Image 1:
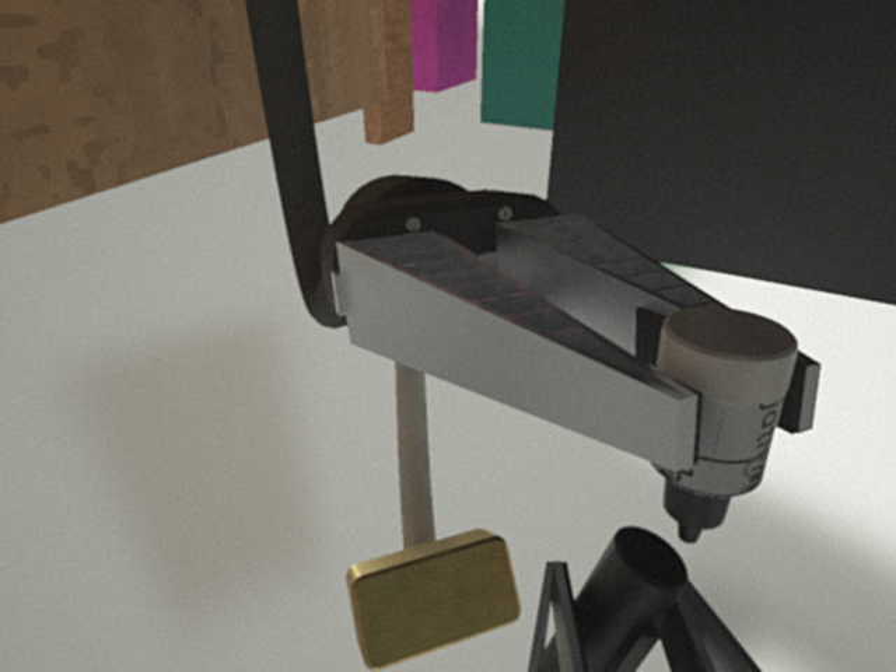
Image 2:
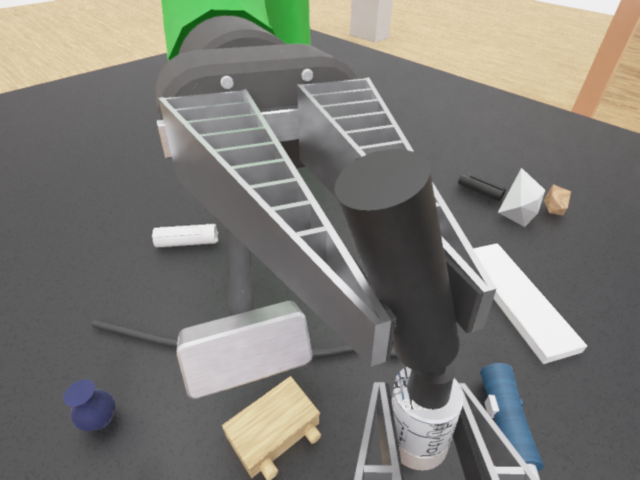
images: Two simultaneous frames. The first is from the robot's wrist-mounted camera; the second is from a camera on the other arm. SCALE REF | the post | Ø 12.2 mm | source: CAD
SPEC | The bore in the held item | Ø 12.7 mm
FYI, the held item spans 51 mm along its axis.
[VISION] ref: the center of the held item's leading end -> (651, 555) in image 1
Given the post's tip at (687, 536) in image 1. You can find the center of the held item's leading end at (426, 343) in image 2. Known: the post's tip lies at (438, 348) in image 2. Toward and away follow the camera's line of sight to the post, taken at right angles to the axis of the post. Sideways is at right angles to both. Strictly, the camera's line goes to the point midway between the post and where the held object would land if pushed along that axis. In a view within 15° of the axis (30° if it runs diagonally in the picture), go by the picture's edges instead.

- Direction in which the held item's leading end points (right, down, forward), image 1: [0.31, -0.85, -0.42]
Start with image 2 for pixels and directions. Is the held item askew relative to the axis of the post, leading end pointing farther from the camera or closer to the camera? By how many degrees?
Farther, 14°
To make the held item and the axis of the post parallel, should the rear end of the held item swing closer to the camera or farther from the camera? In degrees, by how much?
Farther, 14°
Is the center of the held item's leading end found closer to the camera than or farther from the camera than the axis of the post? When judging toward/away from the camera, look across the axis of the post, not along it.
Closer
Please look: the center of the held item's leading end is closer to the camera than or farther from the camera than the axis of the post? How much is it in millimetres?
Closer, 5 mm
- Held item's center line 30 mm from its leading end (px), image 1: (589, 648)
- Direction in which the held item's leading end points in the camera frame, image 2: [0.30, 0.70, 0.65]
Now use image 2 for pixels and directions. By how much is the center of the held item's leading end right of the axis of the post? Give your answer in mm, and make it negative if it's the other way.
-3
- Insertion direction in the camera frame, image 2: [-0.01, 0.82, 0.57]
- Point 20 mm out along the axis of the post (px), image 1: (673, 609)
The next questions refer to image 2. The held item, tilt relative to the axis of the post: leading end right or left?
Right
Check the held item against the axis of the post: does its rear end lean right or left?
Left
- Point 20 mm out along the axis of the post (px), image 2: (452, 292)
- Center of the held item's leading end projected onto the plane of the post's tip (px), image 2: (422, 359)
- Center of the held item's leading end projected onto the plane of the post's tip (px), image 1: (655, 531)
